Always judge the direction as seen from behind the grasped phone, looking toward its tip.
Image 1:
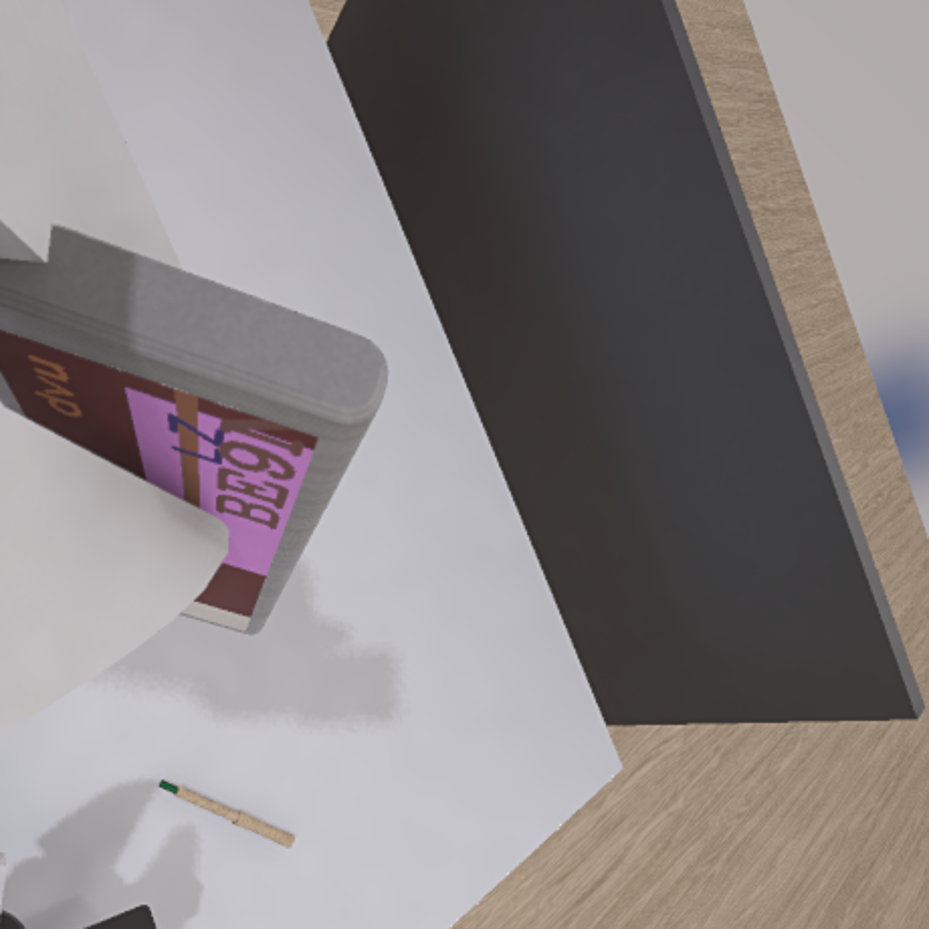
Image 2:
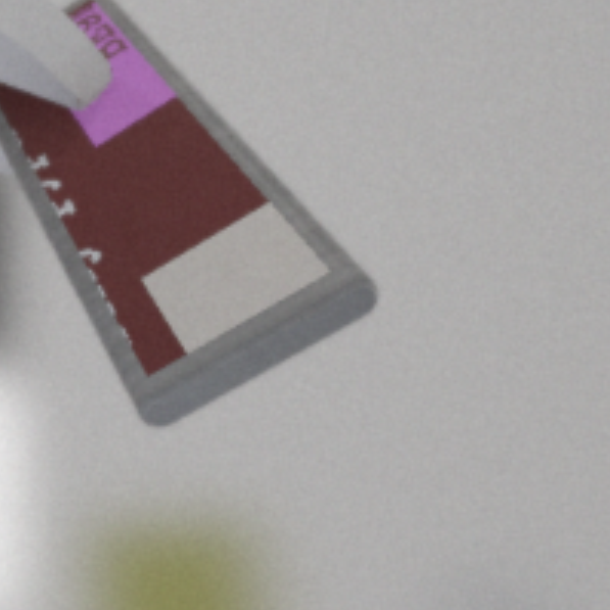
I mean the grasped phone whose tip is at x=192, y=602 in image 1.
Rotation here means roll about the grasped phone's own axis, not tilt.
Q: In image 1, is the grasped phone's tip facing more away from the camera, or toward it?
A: Away
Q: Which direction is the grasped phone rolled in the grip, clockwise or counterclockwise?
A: Clockwise
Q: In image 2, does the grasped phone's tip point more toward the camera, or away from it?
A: Toward
